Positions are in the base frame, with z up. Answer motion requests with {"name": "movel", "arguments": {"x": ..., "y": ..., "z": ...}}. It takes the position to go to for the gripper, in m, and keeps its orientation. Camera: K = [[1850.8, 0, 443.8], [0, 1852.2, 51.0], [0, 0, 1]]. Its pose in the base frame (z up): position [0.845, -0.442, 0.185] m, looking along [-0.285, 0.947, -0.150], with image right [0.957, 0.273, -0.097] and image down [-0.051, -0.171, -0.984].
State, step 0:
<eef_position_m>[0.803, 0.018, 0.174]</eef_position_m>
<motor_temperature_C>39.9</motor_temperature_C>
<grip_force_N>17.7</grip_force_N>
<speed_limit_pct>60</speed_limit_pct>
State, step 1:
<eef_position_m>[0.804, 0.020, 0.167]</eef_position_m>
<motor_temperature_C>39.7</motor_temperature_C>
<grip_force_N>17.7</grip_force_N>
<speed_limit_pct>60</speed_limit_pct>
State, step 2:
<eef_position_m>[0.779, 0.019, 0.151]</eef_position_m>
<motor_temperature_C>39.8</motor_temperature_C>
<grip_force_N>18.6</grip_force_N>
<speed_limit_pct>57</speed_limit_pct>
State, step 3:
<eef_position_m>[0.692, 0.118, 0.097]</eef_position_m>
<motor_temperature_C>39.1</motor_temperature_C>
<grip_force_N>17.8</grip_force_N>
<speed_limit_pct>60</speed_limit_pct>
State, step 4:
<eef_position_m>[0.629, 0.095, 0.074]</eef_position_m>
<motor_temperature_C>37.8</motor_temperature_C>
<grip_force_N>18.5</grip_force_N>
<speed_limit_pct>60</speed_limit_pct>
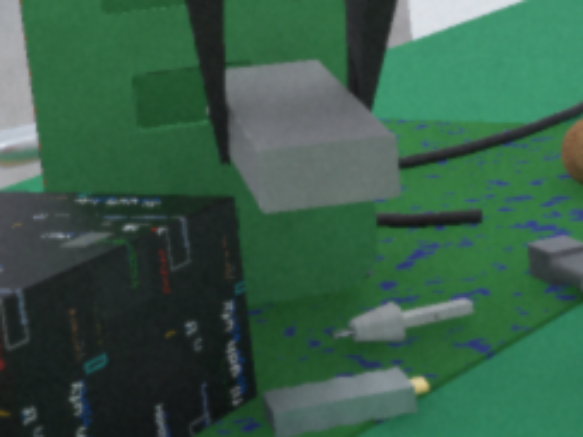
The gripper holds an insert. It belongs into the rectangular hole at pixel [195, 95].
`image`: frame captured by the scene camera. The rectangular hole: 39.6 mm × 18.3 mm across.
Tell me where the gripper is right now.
[0.629, 0.095, 0.074]
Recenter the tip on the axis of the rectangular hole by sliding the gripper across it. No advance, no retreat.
{"name": "movel", "arguments": {"x": 0.609, "y": 0.084, "z": 0.075}}
